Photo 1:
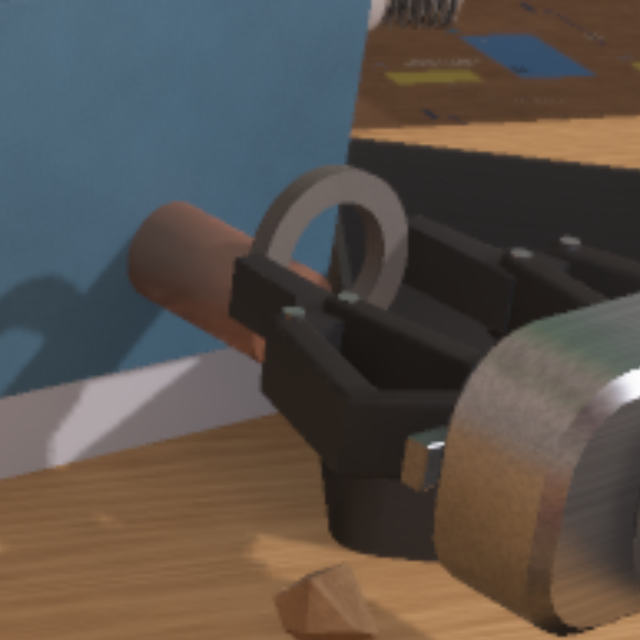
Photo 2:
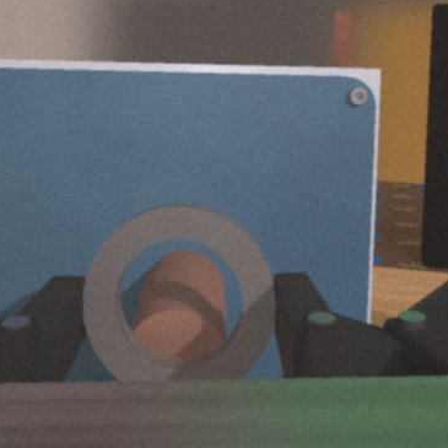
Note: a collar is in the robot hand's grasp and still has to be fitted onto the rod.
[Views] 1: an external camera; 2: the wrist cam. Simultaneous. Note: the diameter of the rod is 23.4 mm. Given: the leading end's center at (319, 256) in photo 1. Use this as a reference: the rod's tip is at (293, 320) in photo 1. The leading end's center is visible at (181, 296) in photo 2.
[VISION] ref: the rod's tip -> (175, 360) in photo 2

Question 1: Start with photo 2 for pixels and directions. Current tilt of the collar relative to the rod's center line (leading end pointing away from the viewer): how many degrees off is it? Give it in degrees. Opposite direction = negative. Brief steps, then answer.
If it were straight, the collar would be seen about 21° from end-on
It's seen about 16° from end-on
Its rear end leans 21 - 16 = 5° toward the viewer, so its leading end points away from the viewer
Answer: +5
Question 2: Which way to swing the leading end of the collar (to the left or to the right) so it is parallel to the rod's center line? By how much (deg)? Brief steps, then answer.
Leading end at (181, 296)
10 mm back along its center line: (176, 309)
If it were straight, that would be at (179, 314)
The difference has a component of 3.5 px to the left
At about 4.92 px/mm, that's 3.5 / 4.92 = 0.7 mm
Its rear end leans asin(0.7 / 10) = 4° that way, so its leading end points to the right
Answer: left, 4°
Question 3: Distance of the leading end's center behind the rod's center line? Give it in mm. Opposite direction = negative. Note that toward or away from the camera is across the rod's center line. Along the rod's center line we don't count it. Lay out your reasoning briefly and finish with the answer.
Photo 2: leading end at (181, 296), rod at (175, 360)
Photo 1: leading end at (319, 256), rod at (293, 320)
Let g be the gap along the axis, d the offset away from photo 2's camera, and s the offset to the right in photo 2
s ≈ -0.4 mm
In photo 2 it looks -13.1 mm out along the axis: 0.44 g + 0.9 d = -13.1
In photo 1 it looks -1.8 mm out along the axis: 0.76 g + 0.26 d + 0.6 s = -1.8
Solving: g = 3.5 mm, d = -16.3 mm
Answer: -16.3
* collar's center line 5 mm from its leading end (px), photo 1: (334, 262)
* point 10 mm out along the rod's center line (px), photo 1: (323, 337)
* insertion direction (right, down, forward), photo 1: [-0.63, -0.48, 0.61]
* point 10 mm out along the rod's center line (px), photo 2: (172, 382)
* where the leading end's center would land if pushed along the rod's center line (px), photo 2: (182, 290)
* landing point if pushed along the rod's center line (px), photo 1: (308, 250)
